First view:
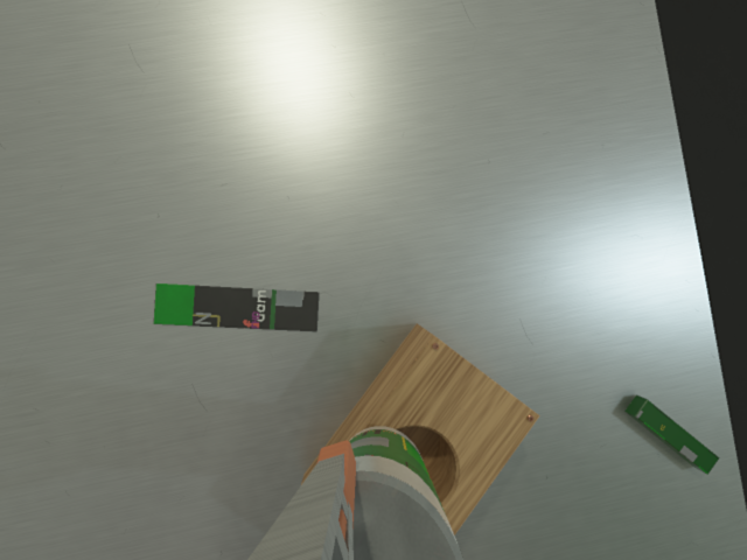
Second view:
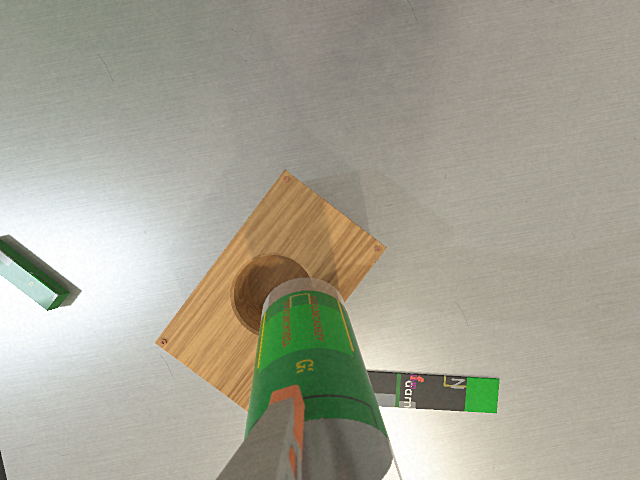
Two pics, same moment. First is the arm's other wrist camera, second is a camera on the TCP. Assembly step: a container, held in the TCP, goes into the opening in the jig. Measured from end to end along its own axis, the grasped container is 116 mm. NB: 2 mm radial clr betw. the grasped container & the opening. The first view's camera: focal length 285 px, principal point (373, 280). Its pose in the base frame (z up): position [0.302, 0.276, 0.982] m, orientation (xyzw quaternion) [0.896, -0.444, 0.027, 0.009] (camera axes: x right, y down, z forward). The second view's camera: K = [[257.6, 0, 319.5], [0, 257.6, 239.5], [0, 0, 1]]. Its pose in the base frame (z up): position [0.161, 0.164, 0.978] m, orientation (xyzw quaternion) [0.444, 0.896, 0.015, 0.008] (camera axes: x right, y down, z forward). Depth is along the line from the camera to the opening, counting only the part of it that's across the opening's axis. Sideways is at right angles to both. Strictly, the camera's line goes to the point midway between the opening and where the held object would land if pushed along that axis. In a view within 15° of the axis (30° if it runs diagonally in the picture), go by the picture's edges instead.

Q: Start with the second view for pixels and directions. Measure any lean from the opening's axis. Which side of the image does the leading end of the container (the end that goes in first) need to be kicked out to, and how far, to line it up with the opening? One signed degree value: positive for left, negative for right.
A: -14°
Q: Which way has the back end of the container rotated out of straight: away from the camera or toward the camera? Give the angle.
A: Away from the camera, 16°
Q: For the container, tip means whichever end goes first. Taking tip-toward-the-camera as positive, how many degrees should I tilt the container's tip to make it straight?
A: -16 degrees
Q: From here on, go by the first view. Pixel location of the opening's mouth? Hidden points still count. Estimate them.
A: (413, 472)
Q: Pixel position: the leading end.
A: (380, 475)
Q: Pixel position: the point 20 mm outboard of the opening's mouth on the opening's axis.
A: (420, 493)
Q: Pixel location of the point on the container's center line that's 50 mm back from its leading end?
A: (376, 505)
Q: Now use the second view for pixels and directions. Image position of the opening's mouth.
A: (273, 295)
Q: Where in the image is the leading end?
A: (304, 311)
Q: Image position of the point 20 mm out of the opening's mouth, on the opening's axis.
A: (268, 303)
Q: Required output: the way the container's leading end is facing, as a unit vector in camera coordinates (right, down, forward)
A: [-0.12, -0.38, 0.92]
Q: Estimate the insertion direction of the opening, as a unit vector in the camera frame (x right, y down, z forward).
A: [0.00, -0.03, 1.00]
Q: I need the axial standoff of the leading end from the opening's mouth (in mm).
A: 13.5 mm
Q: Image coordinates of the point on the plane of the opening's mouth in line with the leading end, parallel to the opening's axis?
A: (305, 305)
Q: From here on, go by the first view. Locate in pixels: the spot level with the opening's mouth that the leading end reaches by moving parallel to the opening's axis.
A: (379, 462)
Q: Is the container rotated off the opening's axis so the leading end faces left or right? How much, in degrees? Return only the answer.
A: right, 2°
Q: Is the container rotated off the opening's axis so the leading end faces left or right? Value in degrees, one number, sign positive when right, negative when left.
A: 2
